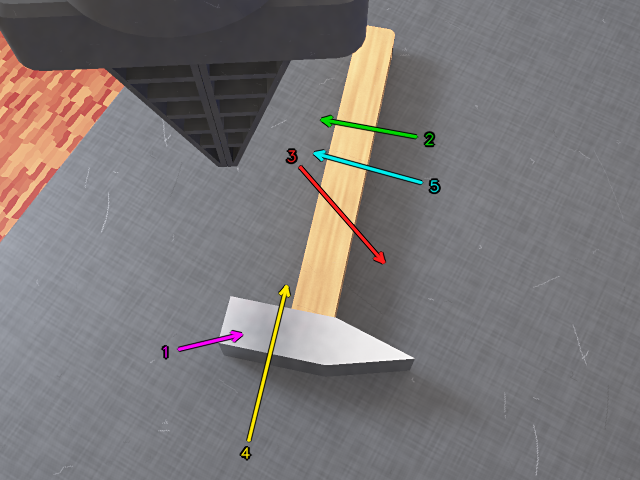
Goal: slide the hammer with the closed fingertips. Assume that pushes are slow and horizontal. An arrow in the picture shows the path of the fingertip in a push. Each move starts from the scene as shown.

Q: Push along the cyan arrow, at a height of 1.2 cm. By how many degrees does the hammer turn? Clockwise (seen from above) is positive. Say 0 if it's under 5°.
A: -19

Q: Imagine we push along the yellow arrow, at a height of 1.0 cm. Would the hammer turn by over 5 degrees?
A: Yes

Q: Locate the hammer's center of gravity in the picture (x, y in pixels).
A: (306, 320)

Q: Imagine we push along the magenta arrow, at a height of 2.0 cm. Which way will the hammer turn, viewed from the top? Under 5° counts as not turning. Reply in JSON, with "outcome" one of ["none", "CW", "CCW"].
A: {"outcome": "none"}
